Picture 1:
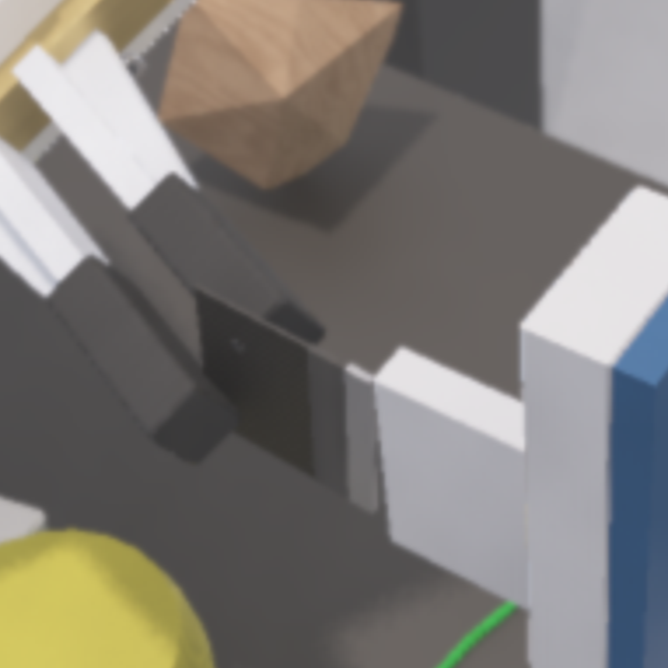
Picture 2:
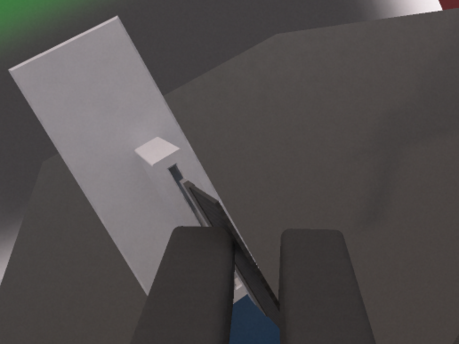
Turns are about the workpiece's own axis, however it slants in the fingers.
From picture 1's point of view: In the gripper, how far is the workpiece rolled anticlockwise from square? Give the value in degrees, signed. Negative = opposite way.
-33

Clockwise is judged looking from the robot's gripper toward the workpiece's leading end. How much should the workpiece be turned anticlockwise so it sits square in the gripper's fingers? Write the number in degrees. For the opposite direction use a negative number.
-33
